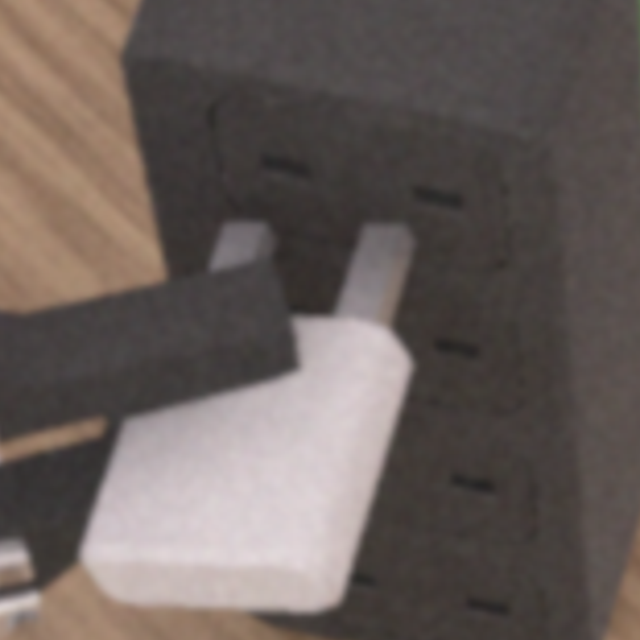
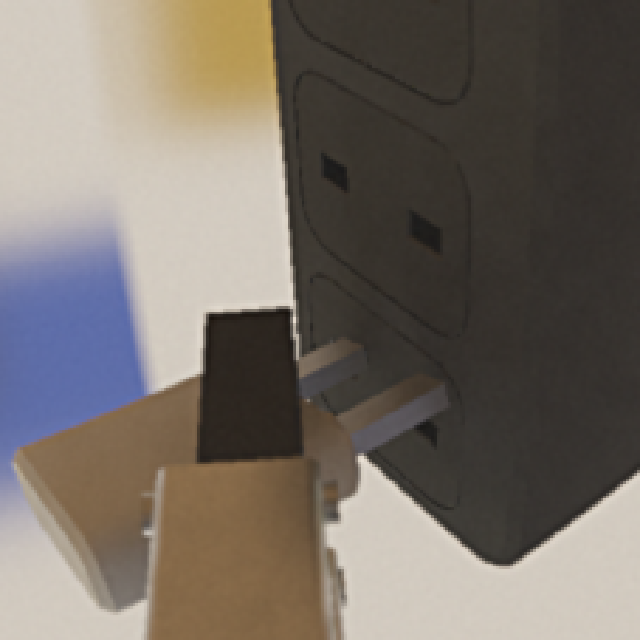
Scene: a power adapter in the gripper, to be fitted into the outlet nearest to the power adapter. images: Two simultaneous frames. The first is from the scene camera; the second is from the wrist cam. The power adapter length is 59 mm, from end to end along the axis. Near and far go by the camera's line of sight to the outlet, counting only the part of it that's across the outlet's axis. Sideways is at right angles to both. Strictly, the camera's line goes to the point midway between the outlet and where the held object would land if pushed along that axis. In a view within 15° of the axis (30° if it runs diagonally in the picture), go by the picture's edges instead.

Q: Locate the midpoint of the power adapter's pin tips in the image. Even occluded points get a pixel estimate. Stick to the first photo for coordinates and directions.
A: [320, 229]
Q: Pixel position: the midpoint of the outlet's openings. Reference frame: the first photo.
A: [361, 184]
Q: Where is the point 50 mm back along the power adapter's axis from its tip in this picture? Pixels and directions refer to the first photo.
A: [225, 528]
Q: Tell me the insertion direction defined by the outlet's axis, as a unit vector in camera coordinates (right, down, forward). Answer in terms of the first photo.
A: [0.24, -0.89, 0.39]
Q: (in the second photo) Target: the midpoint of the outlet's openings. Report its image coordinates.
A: [381, 392]
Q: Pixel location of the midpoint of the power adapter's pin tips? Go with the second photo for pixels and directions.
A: [395, 368]
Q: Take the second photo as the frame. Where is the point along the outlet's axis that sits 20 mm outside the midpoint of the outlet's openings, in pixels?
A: [282, 443]
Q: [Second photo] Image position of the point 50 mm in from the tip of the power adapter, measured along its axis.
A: [110, 505]
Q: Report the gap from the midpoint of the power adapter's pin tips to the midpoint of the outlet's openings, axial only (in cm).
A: 0.2 cm
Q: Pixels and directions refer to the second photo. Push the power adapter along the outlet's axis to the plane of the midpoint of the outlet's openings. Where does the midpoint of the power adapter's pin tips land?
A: [404, 363]
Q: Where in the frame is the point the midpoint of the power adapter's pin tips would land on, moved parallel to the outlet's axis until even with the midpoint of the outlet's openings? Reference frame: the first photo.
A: [324, 218]
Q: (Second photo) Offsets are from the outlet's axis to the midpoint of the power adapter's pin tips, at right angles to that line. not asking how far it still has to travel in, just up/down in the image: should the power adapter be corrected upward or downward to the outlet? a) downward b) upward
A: a
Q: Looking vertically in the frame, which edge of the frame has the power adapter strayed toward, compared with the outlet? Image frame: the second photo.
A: The top edge
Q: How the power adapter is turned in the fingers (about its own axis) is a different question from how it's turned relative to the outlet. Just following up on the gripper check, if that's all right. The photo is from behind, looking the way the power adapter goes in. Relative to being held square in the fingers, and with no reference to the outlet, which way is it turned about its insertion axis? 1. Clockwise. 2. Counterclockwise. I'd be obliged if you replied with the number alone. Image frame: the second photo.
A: 2
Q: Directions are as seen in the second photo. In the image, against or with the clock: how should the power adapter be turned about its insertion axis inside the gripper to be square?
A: with the clock
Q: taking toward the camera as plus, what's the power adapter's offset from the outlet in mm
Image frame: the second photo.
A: +12 mm
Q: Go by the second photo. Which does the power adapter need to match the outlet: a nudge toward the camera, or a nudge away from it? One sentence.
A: It needs a nudge away from the camera.
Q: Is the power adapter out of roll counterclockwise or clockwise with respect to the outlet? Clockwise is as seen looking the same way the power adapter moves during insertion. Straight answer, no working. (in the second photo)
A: counterclockwise
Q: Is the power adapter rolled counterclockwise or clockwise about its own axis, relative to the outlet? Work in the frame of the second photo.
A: counterclockwise
